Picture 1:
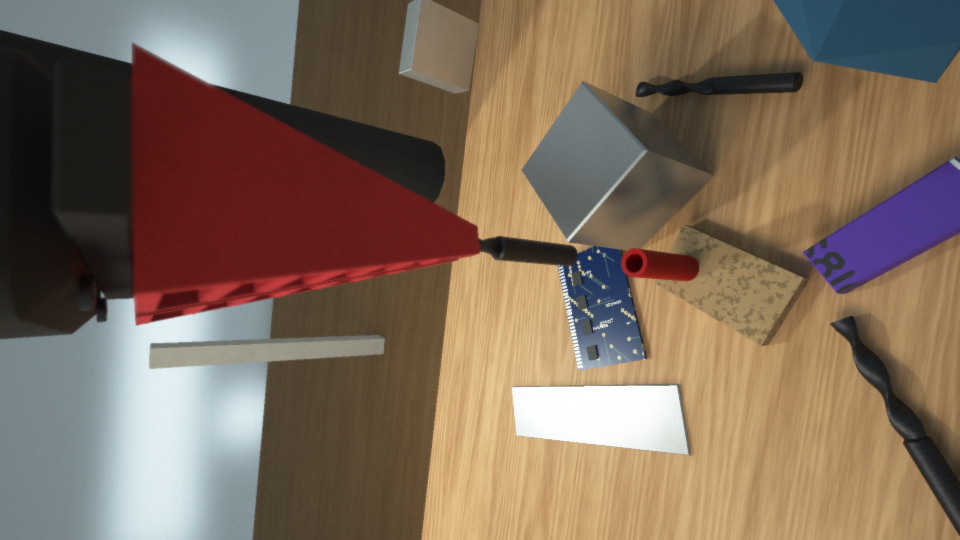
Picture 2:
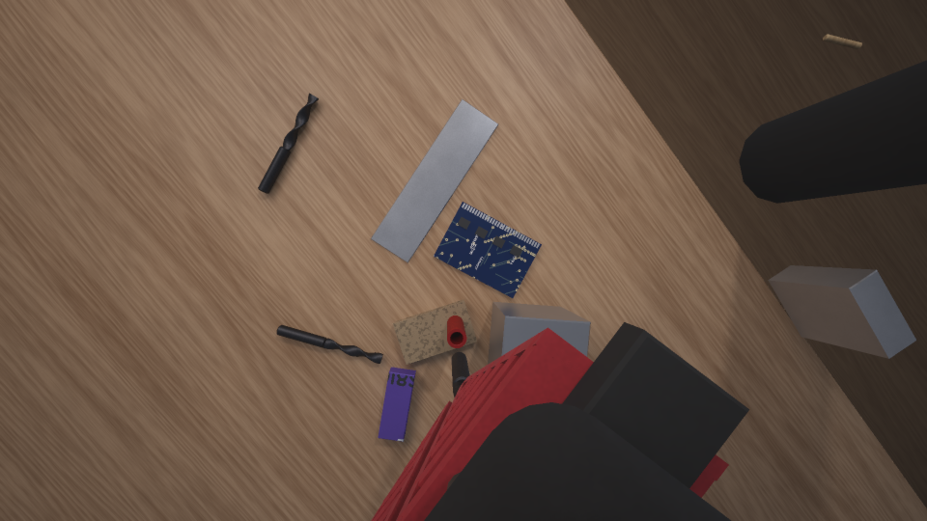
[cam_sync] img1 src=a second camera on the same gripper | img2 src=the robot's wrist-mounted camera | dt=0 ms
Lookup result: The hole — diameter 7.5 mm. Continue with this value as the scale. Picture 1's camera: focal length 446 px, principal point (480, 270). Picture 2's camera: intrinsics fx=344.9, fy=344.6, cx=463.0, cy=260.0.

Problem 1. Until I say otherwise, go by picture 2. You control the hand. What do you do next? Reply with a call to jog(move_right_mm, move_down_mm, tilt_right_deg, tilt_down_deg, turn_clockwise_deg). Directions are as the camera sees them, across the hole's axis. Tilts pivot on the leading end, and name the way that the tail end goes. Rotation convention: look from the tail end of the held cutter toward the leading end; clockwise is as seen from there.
jog(0.0, 0.0, 0, 0, 0)
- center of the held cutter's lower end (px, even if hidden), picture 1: (570, 255)
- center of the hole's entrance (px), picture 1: (633, 262)
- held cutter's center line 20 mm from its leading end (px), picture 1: (528, 251)
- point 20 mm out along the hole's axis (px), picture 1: (601, 259)
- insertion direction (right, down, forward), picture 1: [0.80, 0.05, 0.60]
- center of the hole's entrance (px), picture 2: (456, 338)
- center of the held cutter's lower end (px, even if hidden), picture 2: (459, 359)
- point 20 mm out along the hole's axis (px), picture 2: (458, 348)
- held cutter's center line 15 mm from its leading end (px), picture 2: (460, 370)
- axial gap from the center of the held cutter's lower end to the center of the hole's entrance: 36.7 mm
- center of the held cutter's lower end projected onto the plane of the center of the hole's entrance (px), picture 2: (456, 338)
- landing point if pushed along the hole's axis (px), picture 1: (633, 262)
